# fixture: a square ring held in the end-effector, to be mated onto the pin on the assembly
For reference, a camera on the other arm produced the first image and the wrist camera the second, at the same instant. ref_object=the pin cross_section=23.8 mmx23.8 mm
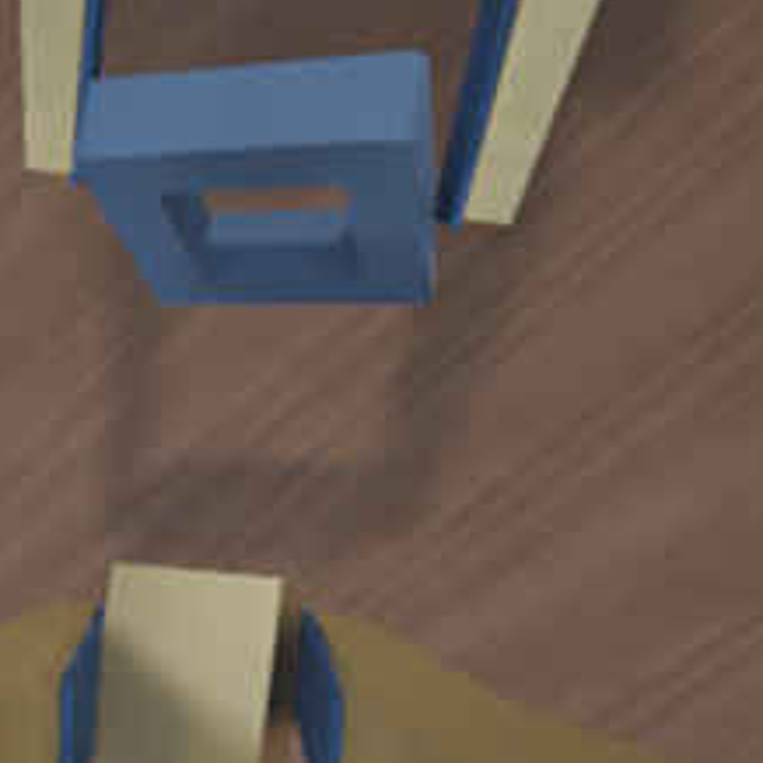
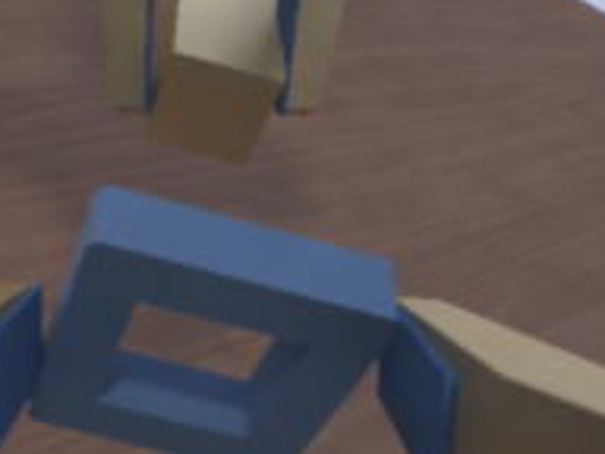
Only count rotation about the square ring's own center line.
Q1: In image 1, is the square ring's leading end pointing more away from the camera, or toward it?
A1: Toward
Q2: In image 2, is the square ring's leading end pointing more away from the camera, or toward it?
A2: Away
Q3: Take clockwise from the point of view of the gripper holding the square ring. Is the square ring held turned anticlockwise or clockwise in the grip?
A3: Clockwise
